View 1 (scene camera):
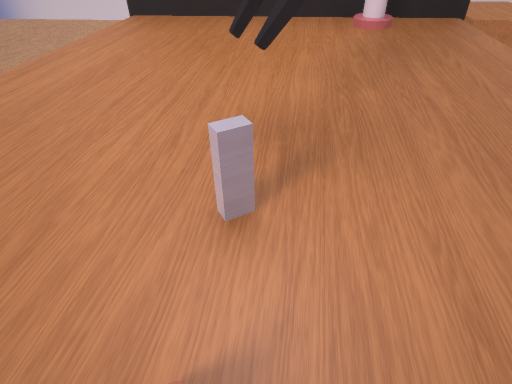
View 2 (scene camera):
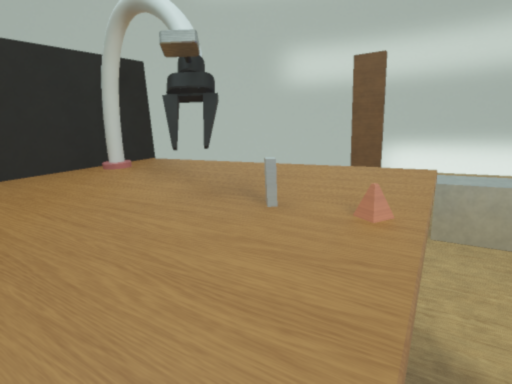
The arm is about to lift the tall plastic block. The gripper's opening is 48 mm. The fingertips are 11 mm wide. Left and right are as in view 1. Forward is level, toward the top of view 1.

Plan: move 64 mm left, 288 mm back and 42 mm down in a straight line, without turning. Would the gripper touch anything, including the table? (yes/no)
yes
